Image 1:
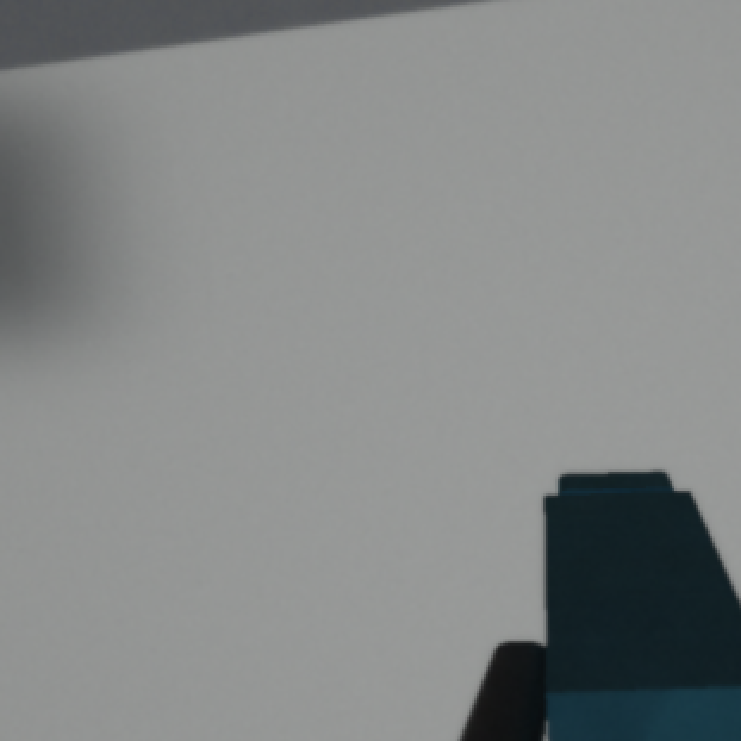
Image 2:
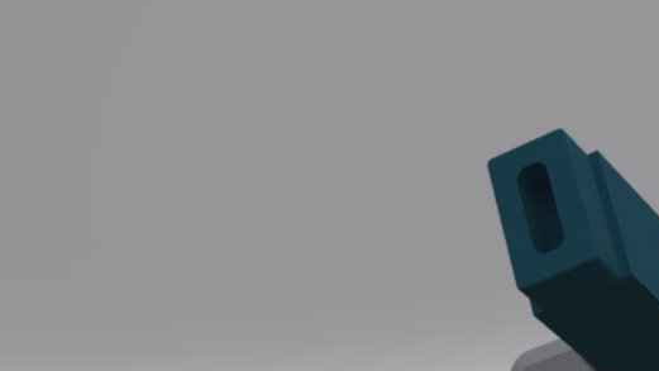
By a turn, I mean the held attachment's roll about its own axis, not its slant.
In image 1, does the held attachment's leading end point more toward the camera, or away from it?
away
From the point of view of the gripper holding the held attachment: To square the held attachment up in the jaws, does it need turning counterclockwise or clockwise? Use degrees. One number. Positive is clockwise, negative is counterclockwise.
0
